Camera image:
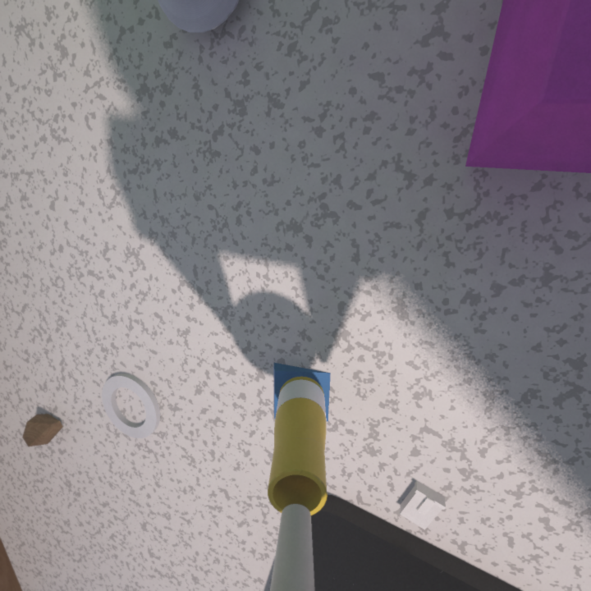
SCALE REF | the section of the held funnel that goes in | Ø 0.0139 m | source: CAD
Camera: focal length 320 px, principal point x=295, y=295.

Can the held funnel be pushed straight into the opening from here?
Yes. It's lined up and straight, so push it straight in.
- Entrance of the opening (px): x=297, y=494
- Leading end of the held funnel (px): x=296, y=515
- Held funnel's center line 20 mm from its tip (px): x=293, y=574
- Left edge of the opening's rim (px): x=272, y=493
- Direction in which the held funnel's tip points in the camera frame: [0.05, -0.26, 0.96]
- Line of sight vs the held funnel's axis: 50°
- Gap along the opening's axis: 0.91 cm
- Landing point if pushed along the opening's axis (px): x=297, y=494
